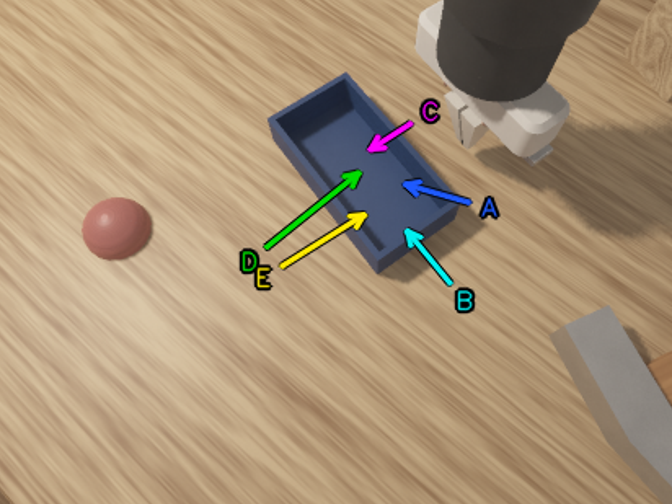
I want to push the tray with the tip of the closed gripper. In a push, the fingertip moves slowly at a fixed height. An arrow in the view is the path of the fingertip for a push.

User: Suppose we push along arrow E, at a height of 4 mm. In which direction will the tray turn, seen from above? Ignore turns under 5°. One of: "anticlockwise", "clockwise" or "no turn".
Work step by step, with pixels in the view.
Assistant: The push goes from (282, 266) to (364, 214).
In the view, it goes mostly right.
The center of mass is at (361, 172).
The push's line passes below the center of mass.
Pushing right, below the center of mass, turns it counterclockwise.
Answer: anticlockwise
